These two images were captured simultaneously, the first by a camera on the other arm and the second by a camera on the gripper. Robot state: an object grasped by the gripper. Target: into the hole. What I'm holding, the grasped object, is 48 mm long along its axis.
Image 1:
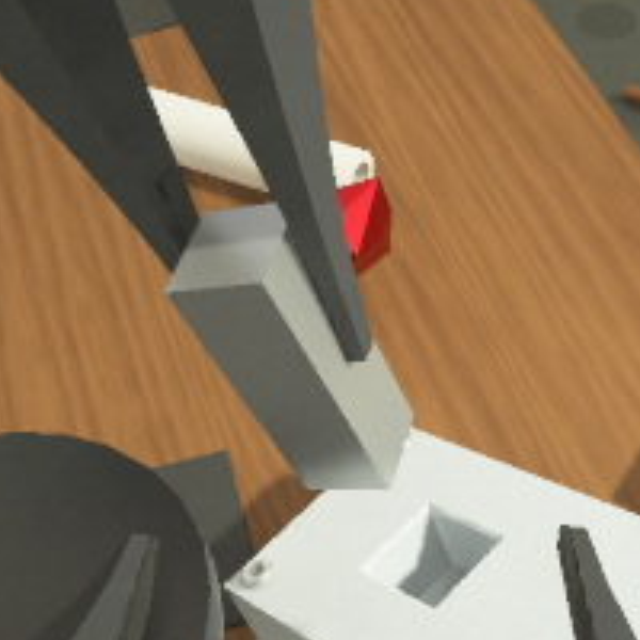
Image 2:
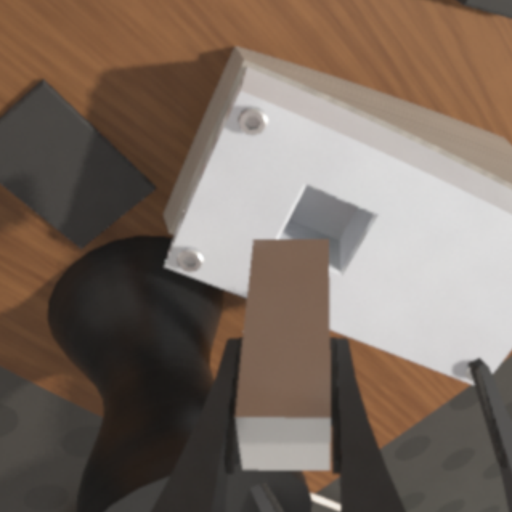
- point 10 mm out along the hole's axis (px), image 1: (415, 517)
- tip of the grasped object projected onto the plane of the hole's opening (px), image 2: (294, 219)
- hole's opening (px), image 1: (430, 553)
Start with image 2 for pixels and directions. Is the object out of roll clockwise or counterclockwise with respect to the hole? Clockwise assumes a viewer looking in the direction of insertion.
counterclockwise
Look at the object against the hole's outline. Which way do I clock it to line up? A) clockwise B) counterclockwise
A
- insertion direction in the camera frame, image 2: [0.00, -0.63, 0.78]
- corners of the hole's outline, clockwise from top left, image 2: (306, 186), (374, 216), (340, 273), (275, 246)
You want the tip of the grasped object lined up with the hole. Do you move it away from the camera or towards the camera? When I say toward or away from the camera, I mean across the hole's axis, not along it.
away
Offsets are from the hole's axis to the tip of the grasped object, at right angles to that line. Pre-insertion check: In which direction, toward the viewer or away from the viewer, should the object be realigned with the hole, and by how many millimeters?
Away from the viewer, 3.3 mm
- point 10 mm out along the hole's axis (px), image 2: (324, 251)
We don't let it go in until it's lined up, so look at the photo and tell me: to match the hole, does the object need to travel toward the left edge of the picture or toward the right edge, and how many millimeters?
Toward the right edge, 7.6 mm
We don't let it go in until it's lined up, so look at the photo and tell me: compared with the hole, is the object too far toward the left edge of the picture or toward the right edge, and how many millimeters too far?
Toward the left edge, 7.6 mm
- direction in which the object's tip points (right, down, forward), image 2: [0.01, -0.75, 0.66]
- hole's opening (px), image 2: (324, 231)
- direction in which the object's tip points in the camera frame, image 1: [0.35, 0.53, 0.77]
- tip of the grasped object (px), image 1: (360, 452)
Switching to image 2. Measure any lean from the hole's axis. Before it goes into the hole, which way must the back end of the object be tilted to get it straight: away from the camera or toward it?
The back end must be tilted 9° toward the camera.
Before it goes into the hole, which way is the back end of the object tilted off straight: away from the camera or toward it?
The back end is tilted 9° away from the camera.
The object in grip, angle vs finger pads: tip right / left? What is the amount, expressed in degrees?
0°
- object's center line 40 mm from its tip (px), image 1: (257, 287)
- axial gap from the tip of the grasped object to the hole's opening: 22.9 mm
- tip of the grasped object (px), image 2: (291, 267)
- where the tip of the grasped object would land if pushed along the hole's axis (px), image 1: (399, 539)
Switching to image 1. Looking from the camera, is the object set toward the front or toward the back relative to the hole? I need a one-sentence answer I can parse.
It is set toward the back.
